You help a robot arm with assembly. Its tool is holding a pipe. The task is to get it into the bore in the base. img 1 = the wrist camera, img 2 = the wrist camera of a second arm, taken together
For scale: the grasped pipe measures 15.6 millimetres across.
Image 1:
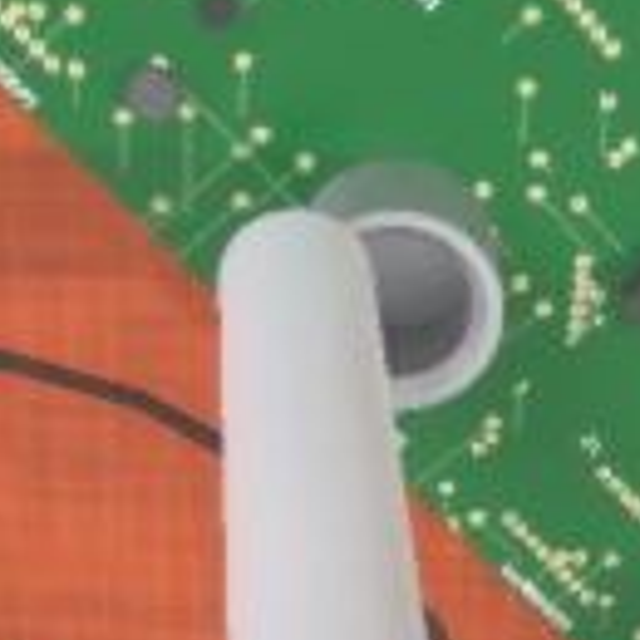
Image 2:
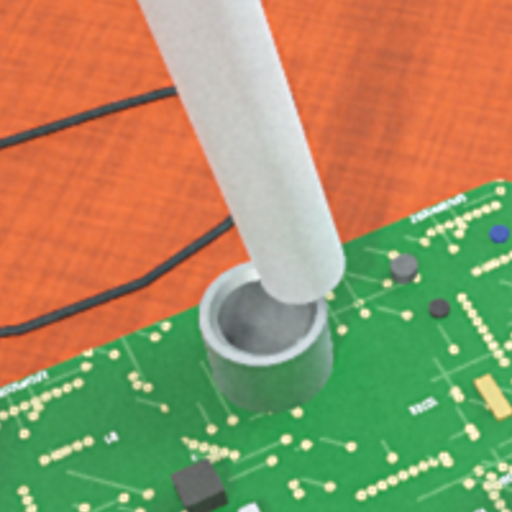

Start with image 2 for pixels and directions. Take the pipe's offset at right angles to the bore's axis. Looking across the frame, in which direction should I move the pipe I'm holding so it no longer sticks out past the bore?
To the left.

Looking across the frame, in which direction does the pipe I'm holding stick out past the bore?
To the right.

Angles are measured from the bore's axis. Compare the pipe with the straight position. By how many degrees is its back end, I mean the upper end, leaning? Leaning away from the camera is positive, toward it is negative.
-2°

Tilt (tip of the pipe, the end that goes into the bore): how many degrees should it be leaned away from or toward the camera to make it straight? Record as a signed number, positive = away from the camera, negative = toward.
-2°

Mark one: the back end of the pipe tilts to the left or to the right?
left

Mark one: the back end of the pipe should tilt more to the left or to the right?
right

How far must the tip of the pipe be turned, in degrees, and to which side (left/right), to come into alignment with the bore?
7 degrees, left

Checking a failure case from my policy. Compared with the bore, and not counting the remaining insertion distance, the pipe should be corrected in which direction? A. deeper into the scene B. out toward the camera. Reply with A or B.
B
